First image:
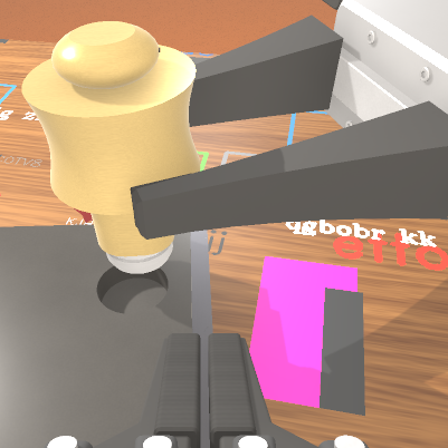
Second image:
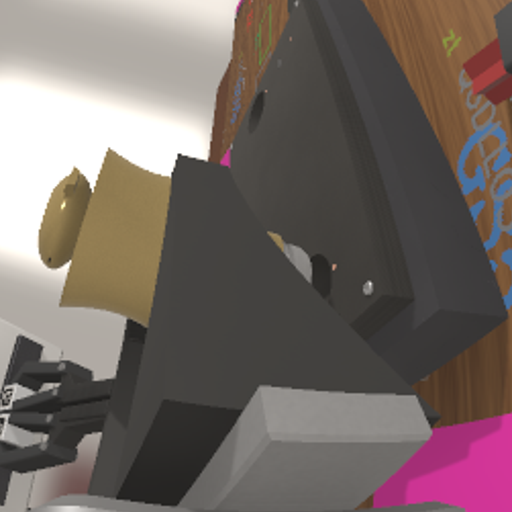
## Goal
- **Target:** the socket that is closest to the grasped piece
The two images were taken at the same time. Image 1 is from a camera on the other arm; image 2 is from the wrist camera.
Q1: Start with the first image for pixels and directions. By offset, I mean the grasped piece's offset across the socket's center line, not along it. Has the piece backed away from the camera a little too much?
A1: Yes
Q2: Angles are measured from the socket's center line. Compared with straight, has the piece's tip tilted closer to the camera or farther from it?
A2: Closer to the camera.
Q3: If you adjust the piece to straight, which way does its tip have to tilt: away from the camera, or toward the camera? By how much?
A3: Away from the camera, 3 degrees
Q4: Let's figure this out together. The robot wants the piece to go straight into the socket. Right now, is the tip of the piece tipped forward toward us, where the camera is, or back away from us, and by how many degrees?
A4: Forward toward us, 3 degrees.
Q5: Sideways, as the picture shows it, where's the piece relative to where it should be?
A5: Too far right
